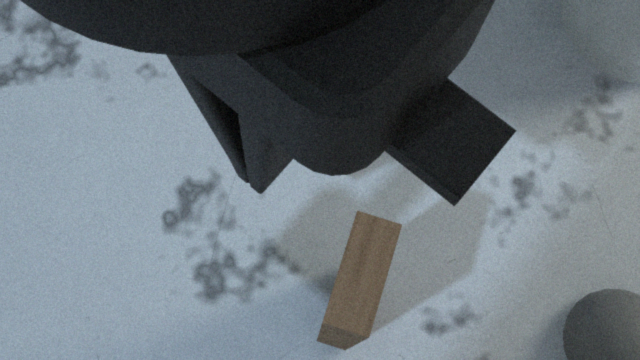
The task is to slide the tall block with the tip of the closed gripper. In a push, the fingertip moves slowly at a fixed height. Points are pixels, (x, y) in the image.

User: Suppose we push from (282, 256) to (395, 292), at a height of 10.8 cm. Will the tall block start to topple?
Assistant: Yes
